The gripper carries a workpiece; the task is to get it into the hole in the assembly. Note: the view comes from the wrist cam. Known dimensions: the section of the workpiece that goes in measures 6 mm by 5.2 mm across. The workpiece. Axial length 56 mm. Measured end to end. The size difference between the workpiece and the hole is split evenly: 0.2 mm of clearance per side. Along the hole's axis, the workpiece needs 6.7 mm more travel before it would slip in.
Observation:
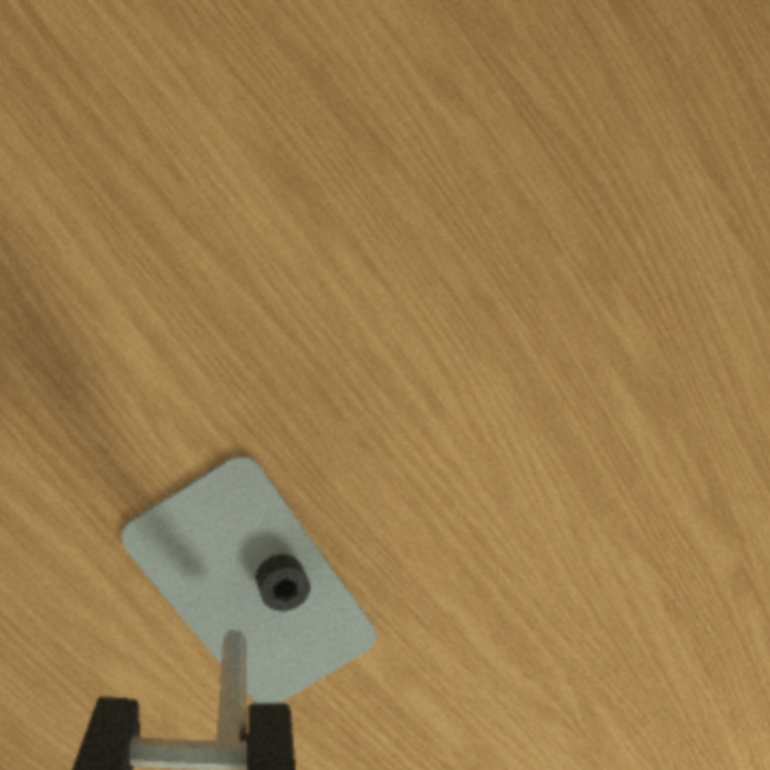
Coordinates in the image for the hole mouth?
(285,590)
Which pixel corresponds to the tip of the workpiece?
(234,638)
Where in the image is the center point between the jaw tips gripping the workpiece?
(193,722)
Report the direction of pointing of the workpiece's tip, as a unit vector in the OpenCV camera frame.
[0.00, 0.05, 1.00]
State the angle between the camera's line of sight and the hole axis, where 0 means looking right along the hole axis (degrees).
32
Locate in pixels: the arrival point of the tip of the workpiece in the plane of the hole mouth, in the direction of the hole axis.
(231,624)
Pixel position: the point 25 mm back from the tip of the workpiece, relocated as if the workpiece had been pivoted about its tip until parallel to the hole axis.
(249,696)
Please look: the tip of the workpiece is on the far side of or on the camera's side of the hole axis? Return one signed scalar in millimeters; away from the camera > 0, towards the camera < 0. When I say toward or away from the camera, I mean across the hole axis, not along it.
5.8
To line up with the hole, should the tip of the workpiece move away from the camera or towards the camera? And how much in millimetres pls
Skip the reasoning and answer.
5.8 mm towards
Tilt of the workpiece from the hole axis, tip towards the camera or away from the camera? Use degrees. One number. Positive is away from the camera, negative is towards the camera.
9
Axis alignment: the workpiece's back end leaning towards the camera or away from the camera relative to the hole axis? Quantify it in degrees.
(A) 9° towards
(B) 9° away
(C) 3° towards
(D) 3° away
A
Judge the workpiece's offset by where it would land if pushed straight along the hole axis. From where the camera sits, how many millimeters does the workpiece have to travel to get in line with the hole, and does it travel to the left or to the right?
16.1 mm, to the right
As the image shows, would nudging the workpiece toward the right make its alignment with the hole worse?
No
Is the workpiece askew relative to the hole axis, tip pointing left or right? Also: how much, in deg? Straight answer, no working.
6° right
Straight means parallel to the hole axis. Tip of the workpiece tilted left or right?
Right
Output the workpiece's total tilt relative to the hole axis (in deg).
11
